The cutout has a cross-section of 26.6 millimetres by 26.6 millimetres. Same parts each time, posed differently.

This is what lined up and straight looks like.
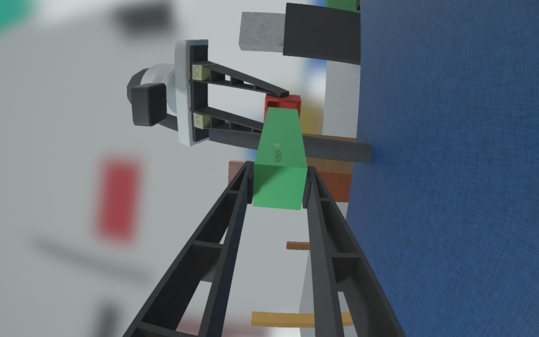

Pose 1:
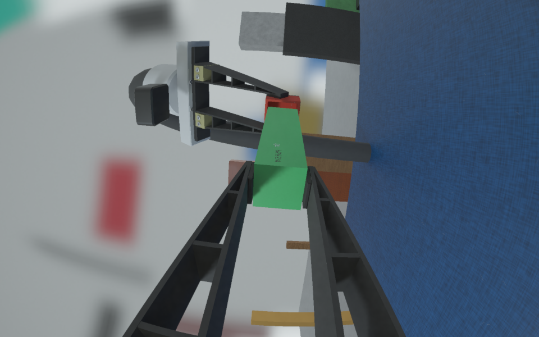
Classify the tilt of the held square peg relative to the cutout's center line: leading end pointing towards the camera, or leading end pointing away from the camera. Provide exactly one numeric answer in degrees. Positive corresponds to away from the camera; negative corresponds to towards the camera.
0.0
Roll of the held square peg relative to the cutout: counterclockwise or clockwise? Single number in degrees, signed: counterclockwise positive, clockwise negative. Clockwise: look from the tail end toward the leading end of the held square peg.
0.0
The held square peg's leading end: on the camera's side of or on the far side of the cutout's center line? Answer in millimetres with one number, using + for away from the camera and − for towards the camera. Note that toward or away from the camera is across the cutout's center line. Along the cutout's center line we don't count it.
-2.0
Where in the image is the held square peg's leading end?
(281, 121)
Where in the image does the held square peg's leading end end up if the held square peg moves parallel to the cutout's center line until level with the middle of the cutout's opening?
(281, 114)
